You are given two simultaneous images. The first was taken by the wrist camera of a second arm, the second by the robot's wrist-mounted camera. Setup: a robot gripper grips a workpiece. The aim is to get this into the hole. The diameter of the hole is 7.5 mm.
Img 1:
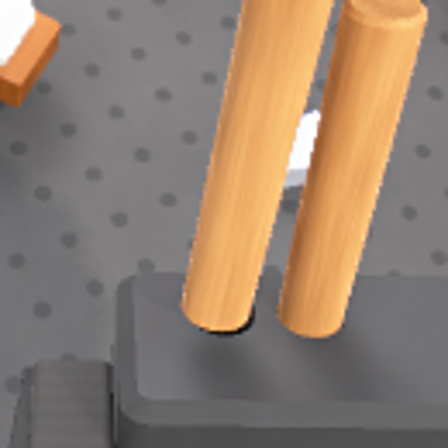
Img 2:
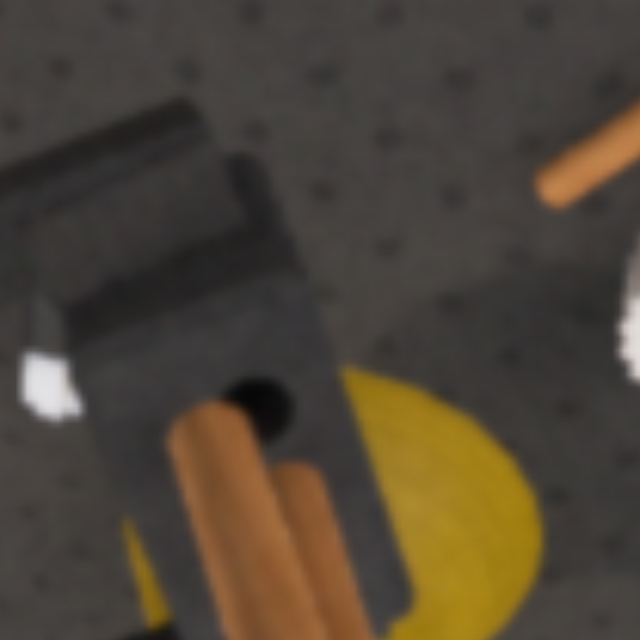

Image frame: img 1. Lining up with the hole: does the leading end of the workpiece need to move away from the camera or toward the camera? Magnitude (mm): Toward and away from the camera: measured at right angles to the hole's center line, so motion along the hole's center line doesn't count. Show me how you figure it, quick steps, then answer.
Img 1: tip at x=214, y=312, hole at x=222, y=312
Img 2: tip at x=208, y=434, hole at x=254, y=412
Let g be the gap along the axis, d the offset away from img 1's camera, and s the offset to the right in img 1
s ≈ -0.8 mm
In img 1 it looks -0.1 mm out along the axis: 0.74 g + 0.68 d = -0.1
In img 2 it looks -4.5 mm across the axis (right is positive): 0.99 d - 0.11 s = -4.5
Solving: g = 4.1 mm, d = -4.6 mm
Final answer: away, 4.6 mm

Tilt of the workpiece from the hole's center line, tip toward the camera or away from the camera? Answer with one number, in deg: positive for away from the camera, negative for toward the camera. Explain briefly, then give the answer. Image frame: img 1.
If it were straight, the workpiece would be seen about 47° from end-on
It's seen about 51° from end-on
Its rear end leans 51 - 47 = 4° away from the camera, so its tip points toward the camera
Final answer: -4

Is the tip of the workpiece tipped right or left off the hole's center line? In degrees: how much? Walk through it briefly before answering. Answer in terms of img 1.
Tip at x=214, y=312
30 mm back along its center line: x=276, y=48
If it were straight, that would be at x=252, y=55
The difference has a component of 22.3 px right
At about 11.86 px/mm, that's 22.3 / 11.86 = 1.9 mm
Its rear end leans asin(1.9 / 30) = 4° that way, so its tip points left
Final answer: left, 4 deg
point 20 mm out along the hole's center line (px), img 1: x=245, y=164
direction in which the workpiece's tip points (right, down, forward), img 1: [-0.08, 0.73, 0.67]
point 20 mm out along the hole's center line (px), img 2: x=285, y=524
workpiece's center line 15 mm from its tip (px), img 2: x=239, y=527
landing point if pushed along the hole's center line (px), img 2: x=204, y=413
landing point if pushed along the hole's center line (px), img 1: x=210, y=339

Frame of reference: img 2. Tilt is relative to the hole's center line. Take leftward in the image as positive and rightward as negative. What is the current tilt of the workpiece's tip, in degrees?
3°
